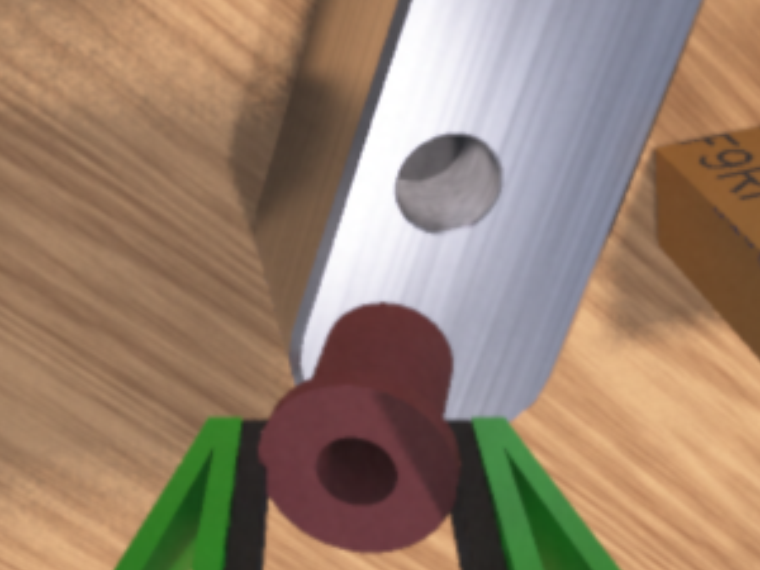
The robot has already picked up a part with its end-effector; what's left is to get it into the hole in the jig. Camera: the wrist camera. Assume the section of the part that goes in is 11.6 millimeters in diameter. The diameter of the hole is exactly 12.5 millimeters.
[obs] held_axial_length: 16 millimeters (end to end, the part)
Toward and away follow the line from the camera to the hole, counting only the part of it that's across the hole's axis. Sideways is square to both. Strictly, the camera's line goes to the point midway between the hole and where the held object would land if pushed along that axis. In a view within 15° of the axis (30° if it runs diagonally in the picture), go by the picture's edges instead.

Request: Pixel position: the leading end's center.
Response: (388, 359)
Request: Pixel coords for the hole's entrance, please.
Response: (449, 184)
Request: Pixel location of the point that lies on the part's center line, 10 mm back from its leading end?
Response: (369, 425)
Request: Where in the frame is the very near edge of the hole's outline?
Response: (428, 142)
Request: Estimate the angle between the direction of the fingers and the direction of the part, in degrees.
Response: 15°
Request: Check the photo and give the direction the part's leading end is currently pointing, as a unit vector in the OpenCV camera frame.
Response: [0.20, -0.38, 0.90]
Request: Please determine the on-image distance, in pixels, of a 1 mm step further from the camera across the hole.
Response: 7.4
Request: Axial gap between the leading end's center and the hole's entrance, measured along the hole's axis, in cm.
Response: 3.74 cm
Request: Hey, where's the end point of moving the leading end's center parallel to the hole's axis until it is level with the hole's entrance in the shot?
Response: (315, 180)
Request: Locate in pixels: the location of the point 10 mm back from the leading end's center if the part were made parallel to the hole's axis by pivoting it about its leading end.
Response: (415, 426)
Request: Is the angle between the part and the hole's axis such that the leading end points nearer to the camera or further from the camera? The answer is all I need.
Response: Further
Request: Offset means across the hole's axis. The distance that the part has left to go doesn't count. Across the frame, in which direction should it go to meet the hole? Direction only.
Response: right
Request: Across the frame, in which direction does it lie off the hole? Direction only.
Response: left
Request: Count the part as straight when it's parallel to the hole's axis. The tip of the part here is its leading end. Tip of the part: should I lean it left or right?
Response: Left.
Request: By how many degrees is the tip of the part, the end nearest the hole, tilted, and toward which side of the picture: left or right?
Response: 19° to the right
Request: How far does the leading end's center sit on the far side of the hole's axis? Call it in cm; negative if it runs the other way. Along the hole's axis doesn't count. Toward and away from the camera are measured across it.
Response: -0.85
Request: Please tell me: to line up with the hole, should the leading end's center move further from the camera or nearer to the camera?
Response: Further
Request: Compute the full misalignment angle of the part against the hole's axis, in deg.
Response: 22°
